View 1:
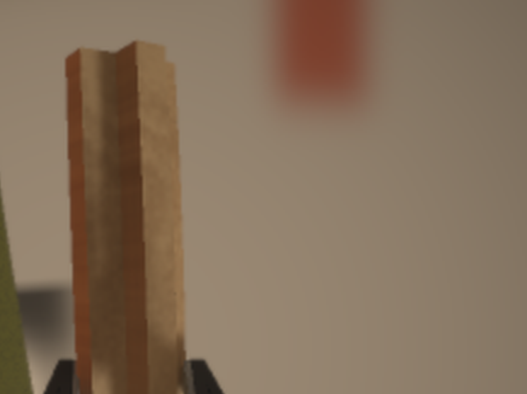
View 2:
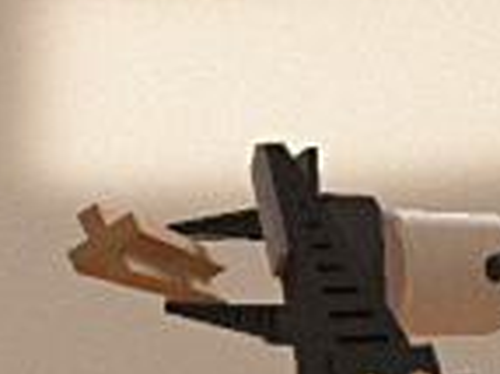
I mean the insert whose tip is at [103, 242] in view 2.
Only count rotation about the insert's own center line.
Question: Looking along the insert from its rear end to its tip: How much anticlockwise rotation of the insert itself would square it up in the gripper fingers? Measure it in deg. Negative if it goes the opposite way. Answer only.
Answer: 29
